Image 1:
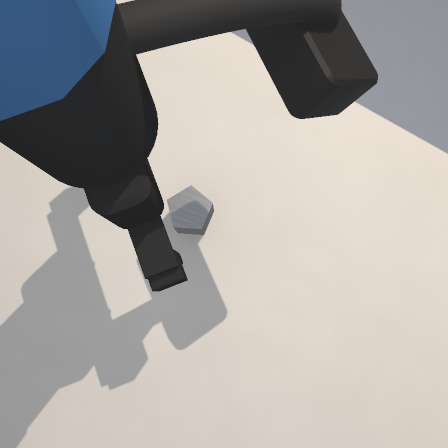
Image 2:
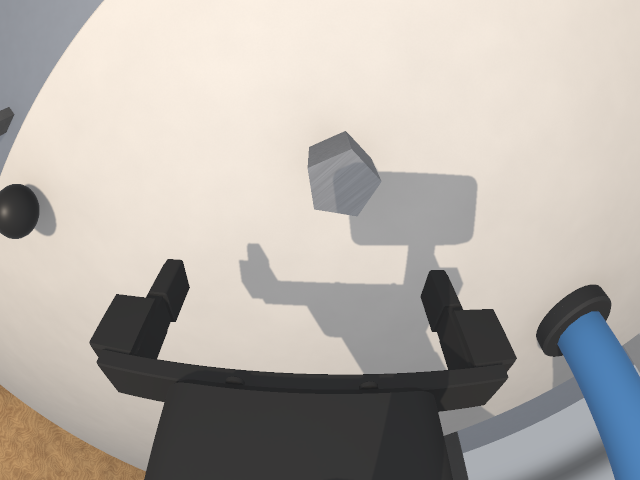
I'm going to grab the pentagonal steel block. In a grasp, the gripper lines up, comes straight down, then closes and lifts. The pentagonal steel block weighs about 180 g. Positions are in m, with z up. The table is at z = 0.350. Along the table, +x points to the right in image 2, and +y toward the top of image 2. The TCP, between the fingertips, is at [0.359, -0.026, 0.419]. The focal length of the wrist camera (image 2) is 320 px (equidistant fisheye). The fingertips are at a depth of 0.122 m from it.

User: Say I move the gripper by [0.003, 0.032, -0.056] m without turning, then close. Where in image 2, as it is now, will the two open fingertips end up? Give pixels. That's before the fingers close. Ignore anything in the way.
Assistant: [217, 151] and [409, 160]

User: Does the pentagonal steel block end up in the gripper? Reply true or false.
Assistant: true

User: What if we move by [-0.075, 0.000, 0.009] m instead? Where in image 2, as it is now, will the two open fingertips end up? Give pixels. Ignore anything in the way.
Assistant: [48, 280] and [232, 302]

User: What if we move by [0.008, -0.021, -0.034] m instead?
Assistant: [231, 262] and [414, 269]

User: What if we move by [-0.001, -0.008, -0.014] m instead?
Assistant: [198, 266] and [411, 275]

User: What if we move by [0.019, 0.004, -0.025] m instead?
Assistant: [242, 231] and [449, 240]

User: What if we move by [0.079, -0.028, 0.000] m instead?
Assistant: [376, 322] and [543, 314]

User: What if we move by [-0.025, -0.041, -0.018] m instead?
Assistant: [174, 308] and [352, 319]

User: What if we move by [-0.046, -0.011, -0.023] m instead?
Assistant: [128, 259] and [312, 270]

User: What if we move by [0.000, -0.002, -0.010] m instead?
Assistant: [194, 263] and [417, 272]
